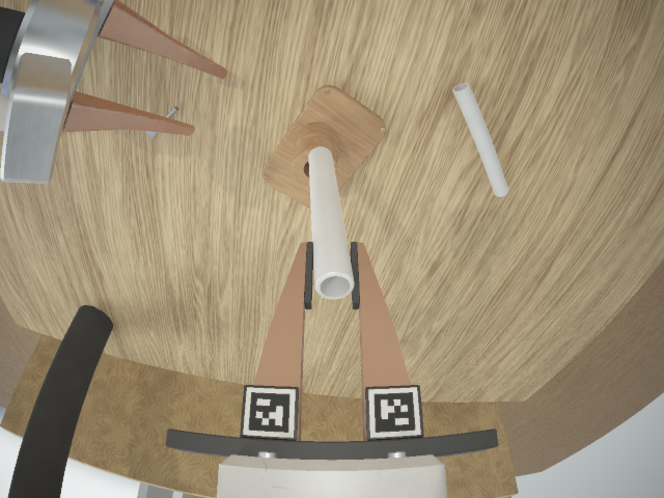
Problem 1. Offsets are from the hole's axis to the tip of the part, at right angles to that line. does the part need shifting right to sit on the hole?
no
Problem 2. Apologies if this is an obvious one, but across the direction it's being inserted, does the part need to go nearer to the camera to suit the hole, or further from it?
further
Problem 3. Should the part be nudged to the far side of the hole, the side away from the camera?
Yes
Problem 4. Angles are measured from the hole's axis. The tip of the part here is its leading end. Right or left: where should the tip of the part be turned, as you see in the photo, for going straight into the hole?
right
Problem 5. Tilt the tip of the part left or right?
Right
